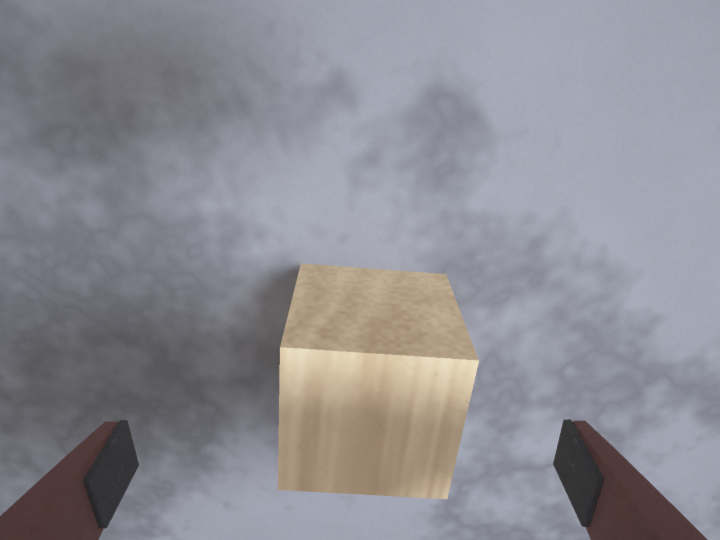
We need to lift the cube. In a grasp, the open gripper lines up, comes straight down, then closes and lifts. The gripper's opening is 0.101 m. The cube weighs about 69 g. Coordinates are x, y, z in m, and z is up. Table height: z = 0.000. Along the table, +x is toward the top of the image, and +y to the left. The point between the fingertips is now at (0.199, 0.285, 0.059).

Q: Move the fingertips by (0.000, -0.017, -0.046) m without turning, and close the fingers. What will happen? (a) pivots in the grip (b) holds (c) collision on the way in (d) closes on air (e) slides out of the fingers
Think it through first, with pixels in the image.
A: Open fingertips: (244, 336) and (556, 335)
Their height above the table: 0.013 m
Way in: clear.
The fingers overlap it by 0.035 m from their tips.
Width at the pads: 0.049 m
Once gripped, the pads press on it head-on.
Weight: about 69 g
Center of mass: (368, 373), 0.006 m horizontally from the middle of where it's gripped
The pads can hold that.
Answer: b
